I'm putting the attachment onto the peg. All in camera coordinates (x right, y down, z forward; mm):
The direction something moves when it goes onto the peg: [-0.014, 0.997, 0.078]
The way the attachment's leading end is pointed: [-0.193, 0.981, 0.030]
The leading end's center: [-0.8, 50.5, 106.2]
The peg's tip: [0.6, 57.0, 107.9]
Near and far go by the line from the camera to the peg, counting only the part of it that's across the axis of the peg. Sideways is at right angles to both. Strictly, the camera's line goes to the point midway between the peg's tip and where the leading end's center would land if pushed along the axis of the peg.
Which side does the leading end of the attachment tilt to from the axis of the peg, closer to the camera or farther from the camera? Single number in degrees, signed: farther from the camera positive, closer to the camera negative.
-3
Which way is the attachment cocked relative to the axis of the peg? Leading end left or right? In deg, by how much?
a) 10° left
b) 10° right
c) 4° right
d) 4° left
a
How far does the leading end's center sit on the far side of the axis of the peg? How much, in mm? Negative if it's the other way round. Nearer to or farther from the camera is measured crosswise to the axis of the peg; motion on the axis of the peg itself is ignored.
-1.1
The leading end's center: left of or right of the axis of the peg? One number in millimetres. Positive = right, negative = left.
-1.5
